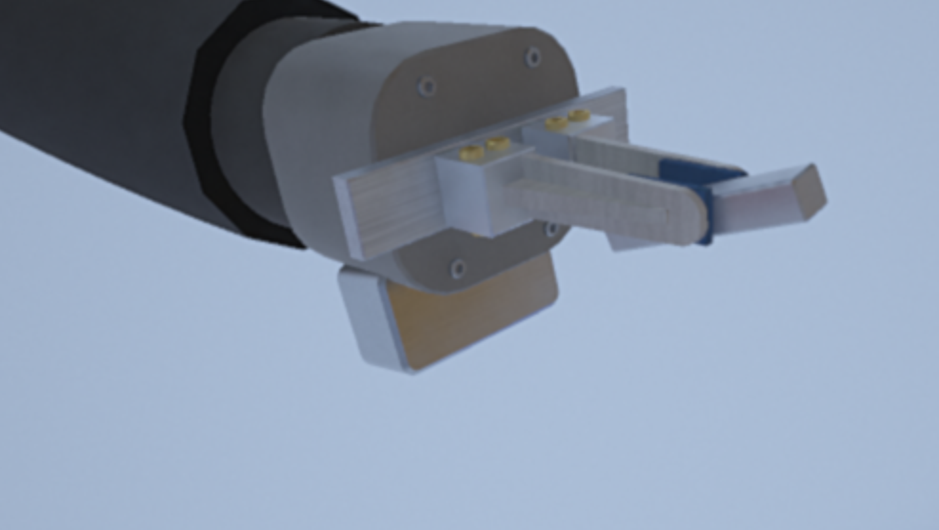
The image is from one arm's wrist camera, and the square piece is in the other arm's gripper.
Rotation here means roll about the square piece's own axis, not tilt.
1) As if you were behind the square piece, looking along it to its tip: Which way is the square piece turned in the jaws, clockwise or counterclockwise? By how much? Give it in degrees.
Clockwise, 8°
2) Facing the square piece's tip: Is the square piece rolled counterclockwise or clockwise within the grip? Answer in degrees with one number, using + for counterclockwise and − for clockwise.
8
